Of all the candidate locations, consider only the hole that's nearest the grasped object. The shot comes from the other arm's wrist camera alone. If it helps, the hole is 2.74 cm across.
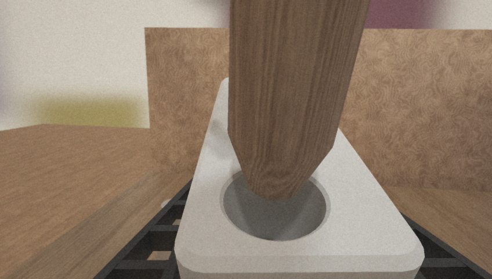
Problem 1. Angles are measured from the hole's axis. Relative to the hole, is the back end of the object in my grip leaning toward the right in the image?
Yes

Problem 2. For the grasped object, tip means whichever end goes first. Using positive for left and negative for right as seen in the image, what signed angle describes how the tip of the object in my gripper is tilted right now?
3.4°

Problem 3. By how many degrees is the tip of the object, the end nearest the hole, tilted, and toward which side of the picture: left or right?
3.4° to the left

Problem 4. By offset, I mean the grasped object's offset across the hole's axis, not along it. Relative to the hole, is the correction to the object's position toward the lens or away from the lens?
Toward the lens

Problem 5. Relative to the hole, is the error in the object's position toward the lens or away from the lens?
Away from the lens
